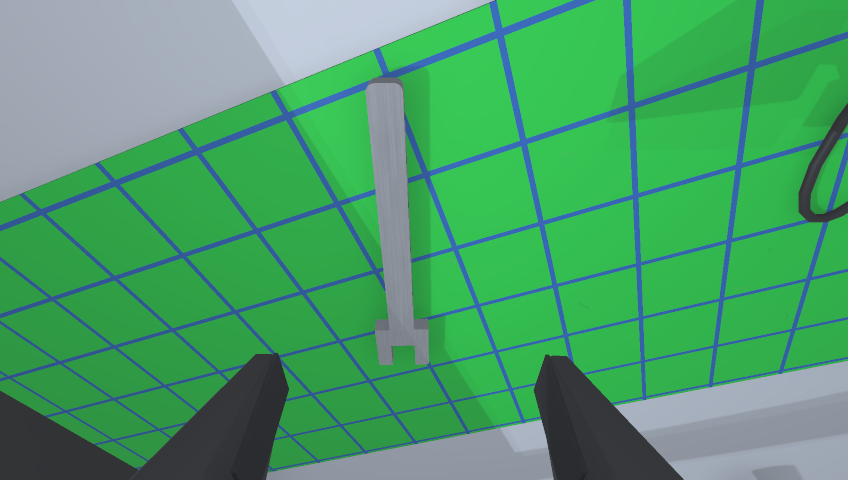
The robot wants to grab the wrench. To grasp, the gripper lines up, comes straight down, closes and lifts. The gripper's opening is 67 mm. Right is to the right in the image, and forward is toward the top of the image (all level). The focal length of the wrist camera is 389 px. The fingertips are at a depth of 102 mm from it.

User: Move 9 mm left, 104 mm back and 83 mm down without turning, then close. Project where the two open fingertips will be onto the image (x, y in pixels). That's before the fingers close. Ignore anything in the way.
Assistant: (345, 356) and (458, 357)

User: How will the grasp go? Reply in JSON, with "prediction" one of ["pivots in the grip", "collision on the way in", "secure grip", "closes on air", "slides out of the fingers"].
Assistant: {"prediction": "secure grip"}
